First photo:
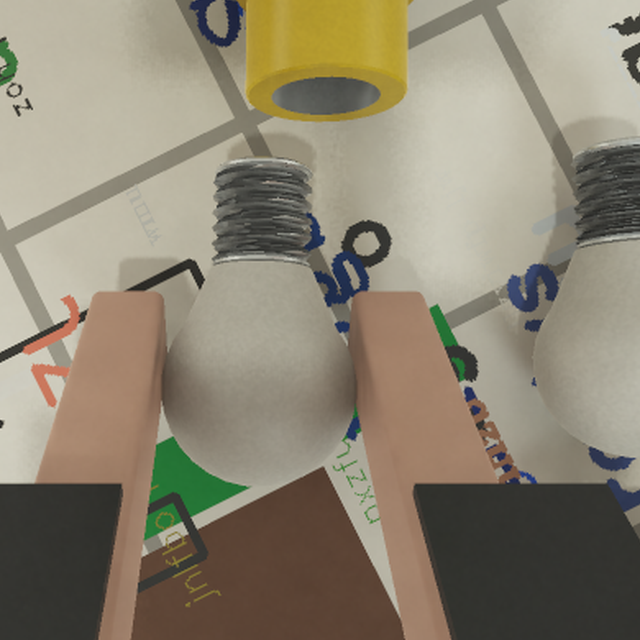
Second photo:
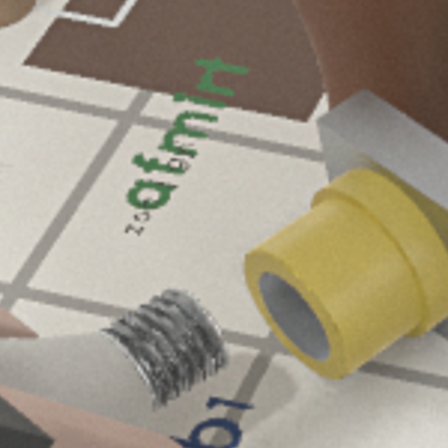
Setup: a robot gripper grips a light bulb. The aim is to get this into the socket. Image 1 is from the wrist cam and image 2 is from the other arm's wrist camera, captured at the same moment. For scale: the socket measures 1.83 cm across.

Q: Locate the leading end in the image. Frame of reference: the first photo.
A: (263, 170)
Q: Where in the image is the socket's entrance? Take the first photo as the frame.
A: (325, 97)
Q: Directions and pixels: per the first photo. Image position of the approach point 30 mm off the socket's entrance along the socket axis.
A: (324, 273)
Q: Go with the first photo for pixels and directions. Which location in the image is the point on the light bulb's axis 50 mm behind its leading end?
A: (256, 468)
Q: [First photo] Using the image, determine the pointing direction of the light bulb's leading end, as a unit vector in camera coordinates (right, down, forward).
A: [0.02, -1.00, 0.08]
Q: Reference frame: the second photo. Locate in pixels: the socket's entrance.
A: (294, 317)
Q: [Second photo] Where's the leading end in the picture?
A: (200, 326)
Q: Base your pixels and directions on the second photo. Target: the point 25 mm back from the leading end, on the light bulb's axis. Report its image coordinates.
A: (82, 399)
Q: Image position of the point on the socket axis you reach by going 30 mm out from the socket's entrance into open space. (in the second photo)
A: (160, 410)
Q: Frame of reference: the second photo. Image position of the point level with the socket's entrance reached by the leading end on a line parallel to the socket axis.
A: (255, 289)
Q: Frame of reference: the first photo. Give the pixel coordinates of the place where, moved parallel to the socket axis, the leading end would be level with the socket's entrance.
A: (264, 96)
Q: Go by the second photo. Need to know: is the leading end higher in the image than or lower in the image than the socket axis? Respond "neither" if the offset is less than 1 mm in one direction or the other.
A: higher
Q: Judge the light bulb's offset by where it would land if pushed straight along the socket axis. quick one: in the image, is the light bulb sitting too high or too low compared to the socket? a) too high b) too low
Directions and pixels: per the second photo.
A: a
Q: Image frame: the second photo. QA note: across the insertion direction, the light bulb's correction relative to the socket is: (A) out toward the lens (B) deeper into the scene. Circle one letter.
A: A
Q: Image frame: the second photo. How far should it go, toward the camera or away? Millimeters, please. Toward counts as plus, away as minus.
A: +7.1 mm
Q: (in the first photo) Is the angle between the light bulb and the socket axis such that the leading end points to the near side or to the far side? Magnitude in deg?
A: far side, 3°
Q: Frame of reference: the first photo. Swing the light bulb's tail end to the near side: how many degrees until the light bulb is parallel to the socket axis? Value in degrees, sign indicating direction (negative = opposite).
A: -3
